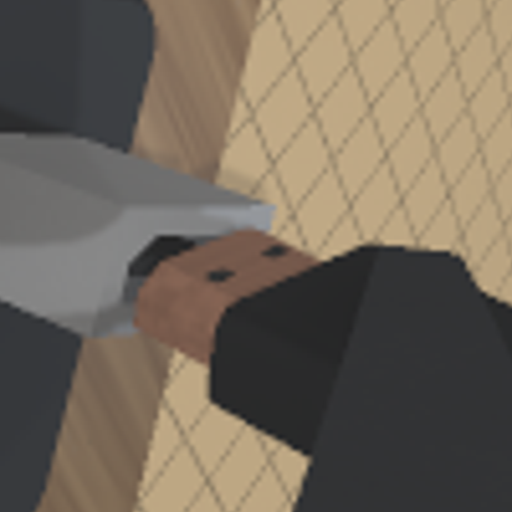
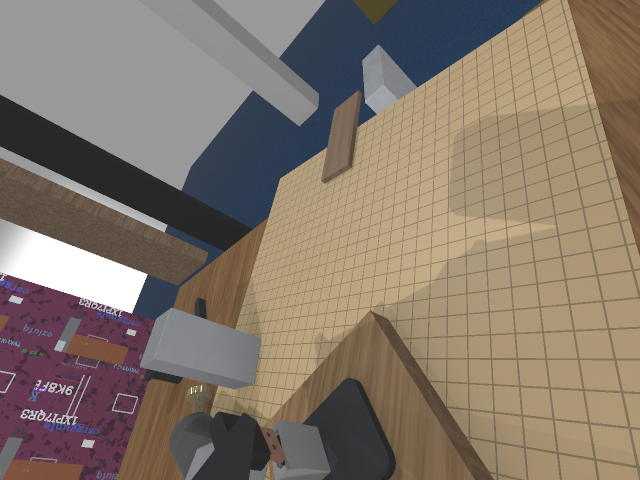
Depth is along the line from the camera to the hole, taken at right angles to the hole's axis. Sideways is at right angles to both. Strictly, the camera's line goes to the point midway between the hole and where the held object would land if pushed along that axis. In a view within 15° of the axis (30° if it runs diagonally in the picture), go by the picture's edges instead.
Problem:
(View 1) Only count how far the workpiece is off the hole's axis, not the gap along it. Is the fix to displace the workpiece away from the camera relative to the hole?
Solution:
No

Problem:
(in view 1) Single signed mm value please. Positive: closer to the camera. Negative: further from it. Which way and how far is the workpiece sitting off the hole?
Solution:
-0.7

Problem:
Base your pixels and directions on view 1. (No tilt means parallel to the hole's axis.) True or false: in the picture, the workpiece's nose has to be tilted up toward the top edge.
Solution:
False

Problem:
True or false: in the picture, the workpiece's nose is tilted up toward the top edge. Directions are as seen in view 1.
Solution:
True

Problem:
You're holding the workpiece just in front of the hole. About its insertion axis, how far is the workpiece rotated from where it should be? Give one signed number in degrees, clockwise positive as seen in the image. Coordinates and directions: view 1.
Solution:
-16°

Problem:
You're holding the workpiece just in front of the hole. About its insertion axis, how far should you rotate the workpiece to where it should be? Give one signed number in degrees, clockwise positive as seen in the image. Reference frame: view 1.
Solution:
+16°
